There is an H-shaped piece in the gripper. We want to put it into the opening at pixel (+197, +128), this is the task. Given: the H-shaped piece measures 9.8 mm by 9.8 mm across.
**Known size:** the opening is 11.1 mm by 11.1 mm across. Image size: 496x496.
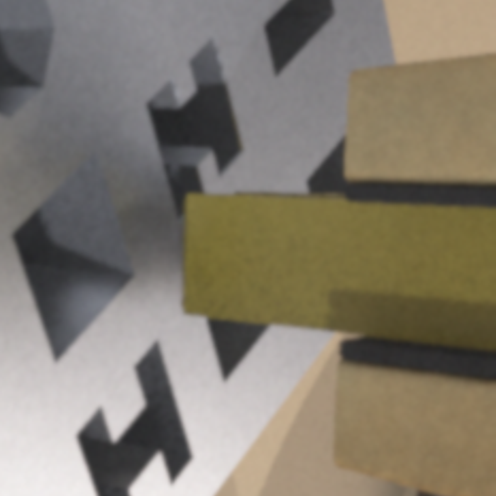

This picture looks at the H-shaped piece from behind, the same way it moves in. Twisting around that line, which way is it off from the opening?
Clockwise.
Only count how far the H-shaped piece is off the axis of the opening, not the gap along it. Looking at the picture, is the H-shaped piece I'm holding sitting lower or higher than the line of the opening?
lower
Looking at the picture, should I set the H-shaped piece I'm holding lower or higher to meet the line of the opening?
higher
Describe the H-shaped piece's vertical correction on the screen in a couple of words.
Move it up
